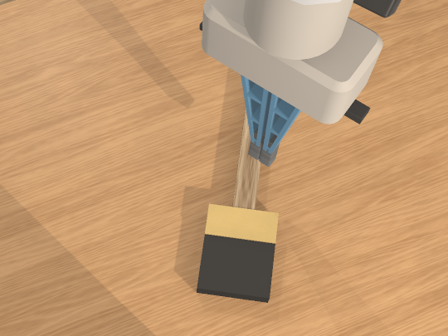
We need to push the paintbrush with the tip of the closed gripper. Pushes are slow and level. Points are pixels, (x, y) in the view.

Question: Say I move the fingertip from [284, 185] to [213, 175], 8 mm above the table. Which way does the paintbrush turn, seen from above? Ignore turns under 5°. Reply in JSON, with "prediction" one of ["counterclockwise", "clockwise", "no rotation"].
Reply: {"prediction": "counterclockwise"}
